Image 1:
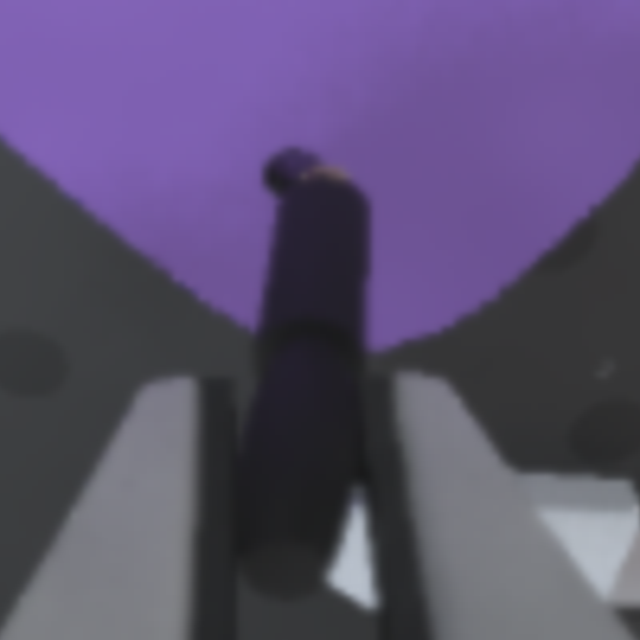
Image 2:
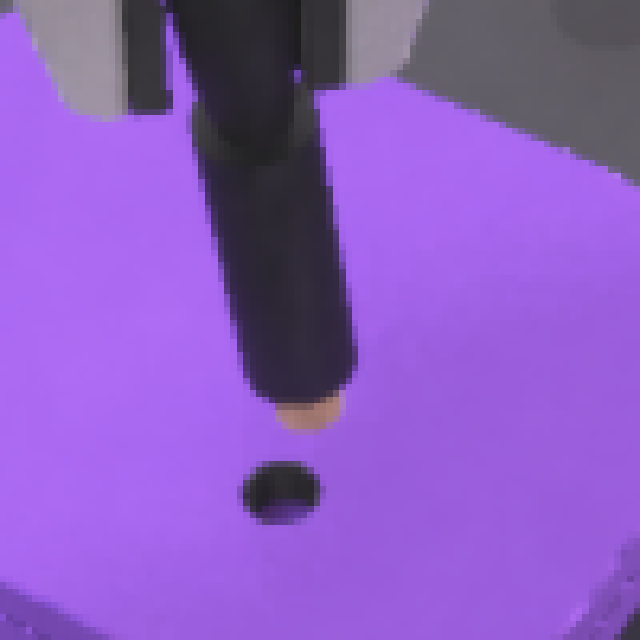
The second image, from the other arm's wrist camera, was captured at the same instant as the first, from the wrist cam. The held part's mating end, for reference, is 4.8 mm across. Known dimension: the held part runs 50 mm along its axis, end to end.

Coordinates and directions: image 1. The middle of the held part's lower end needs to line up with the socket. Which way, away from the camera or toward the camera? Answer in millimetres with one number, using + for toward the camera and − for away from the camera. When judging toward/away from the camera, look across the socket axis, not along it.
-1.9
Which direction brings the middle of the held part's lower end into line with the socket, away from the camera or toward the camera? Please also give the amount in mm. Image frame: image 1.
1.9 mm away
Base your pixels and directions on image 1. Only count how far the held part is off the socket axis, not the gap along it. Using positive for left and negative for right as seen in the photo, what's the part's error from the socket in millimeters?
-2.8 mm
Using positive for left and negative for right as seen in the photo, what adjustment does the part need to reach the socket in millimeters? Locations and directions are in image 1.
+2.8 mm
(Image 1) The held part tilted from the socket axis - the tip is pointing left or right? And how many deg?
3° right
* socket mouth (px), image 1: [293, 175]
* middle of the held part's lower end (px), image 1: [326, 188]
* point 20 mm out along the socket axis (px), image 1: [291, 288]
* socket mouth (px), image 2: [281, 492]
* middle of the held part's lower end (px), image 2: [308, 406]
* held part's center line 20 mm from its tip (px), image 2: [269, 203]
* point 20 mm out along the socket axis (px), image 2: [257, 298]
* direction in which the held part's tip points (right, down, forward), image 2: [0.08, 0.43, 0.90]
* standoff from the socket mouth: 6.2 mm
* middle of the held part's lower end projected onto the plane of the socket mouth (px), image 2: [314, 463]
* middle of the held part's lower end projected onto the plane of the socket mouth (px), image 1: [325, 156]
